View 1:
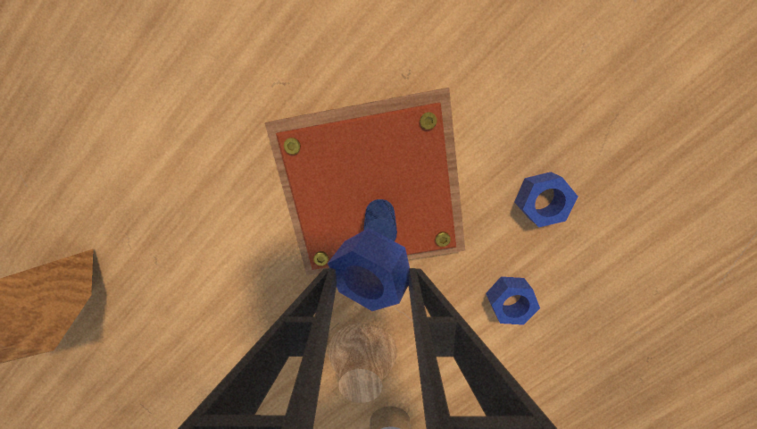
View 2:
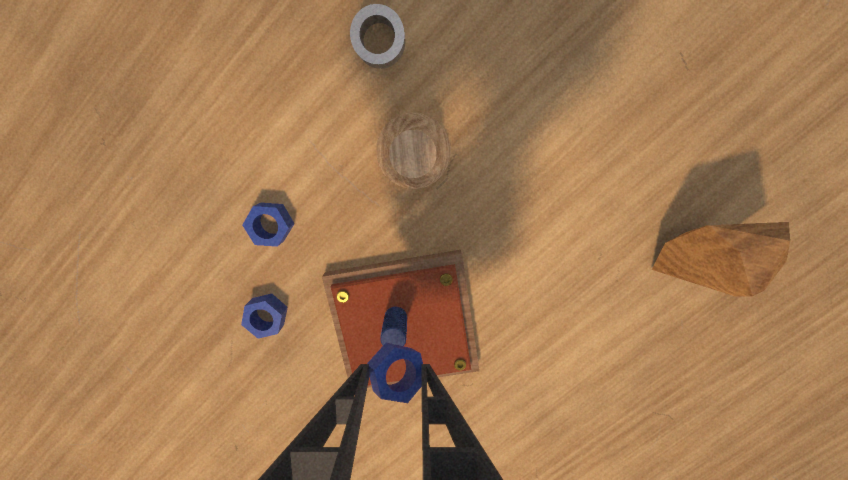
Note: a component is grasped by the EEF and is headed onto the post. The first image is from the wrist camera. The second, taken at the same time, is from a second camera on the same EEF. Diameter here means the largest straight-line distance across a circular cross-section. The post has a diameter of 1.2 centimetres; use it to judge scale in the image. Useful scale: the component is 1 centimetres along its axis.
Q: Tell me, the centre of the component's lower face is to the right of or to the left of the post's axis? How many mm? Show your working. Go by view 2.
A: Leading end at (391, 368), post at (393, 339)
Gap along the axis ≈ 21.1 mm
Pushed straight on, it lands at (394, 341)
Its miss has a component of 1.9 px to the right
Scale that way ≈ 2.21 px/mm
Offset = 1.9 / 2.21 = 0.9 mm
So: Right, 0.9 mm
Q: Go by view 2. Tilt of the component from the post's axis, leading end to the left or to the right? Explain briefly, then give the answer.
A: Leading end at (391, 368)
10 mm back along its center line: (401, 375)
If it were straight, that would be at (390, 384)
The difference has a component of 9.9 px to the right
At about 2.65 px/mm, that's 9.9 / 2.65 = 3.7 mm
Its tail end leans asin(3.7 / 10) = 22° that way, so its leading end points to the left
So: Left
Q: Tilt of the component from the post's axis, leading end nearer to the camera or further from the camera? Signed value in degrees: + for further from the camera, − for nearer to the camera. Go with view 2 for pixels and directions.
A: 21
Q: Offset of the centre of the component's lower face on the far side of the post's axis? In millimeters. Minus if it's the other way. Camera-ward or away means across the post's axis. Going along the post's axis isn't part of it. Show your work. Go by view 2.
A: View 2: leading end at (391, 368), post at (393, 339)
View 1: leading end at (378, 258), post at (380, 234)
Let g be the gap along the axis, d the offset away from view 2's camera, and s the offset to the right in view 2
s ≈ 0.9 mm
In view 2 it looks 11.3 mm out along the axis: 0.5 g + 0.87 d = 11.3
In view 1 it looks 7.0 mm out along the axis: 0.38 g - 0.92 d - 0.12 s = 7.0
Solving: g = 21.0 mm, d = 0.9 mm
So: 0.9
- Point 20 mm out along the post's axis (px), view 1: (380, 260)
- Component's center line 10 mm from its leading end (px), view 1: (363, 282)
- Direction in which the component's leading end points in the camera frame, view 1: [0.42, -0.57, 0.71]
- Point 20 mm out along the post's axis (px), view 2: (390, 364)
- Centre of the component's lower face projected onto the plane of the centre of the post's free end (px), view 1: (378, 231)
